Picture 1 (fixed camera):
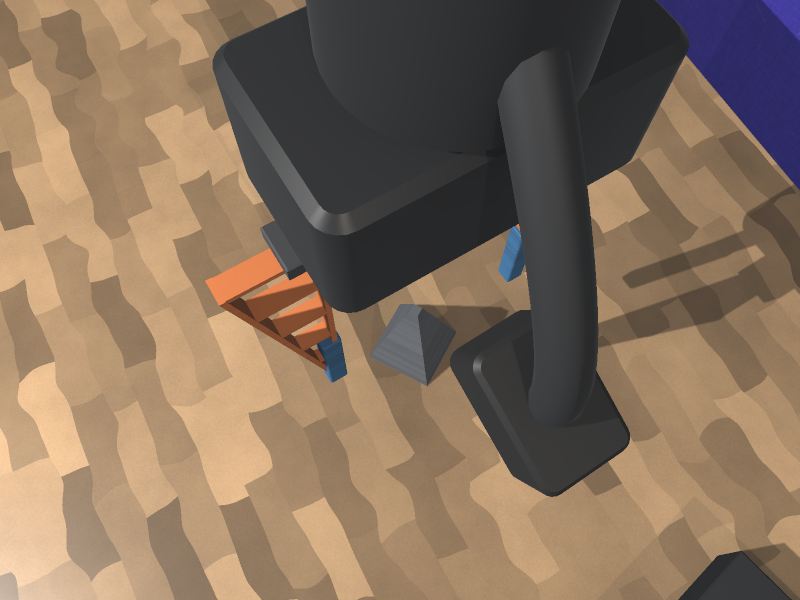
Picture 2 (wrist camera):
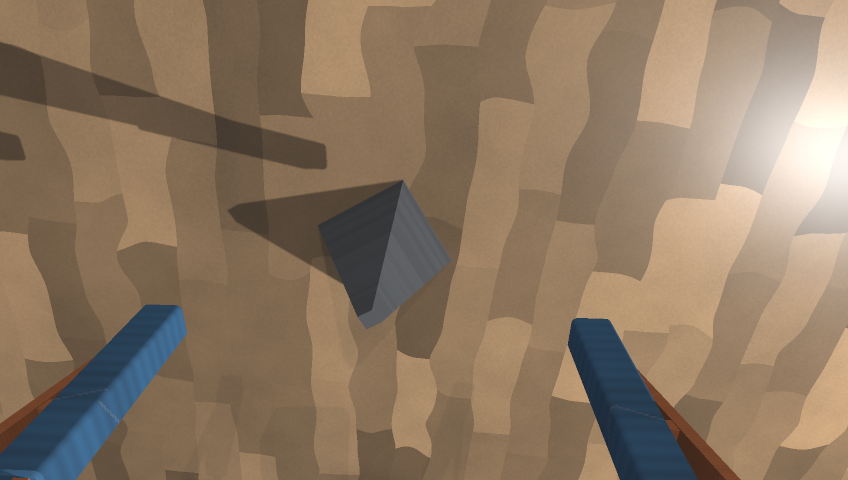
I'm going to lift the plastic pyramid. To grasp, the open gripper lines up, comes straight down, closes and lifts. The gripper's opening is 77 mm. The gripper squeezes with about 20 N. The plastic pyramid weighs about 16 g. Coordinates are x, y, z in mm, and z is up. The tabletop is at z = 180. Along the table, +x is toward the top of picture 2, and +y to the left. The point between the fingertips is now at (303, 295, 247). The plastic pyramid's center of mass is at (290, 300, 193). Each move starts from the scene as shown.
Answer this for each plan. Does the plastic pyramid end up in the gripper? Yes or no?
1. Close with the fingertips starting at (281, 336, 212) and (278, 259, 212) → No
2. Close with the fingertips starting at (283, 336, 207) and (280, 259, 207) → No
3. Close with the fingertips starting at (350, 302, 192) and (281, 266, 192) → No
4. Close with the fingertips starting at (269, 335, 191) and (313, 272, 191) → Yes
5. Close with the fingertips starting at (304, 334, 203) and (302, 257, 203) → No
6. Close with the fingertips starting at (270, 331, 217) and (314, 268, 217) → Yes
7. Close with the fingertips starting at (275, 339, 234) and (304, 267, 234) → No
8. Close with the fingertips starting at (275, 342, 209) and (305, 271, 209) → Yes
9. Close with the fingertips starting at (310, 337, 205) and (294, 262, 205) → No
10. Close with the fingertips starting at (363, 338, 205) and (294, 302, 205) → No
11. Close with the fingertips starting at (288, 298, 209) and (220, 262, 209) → No
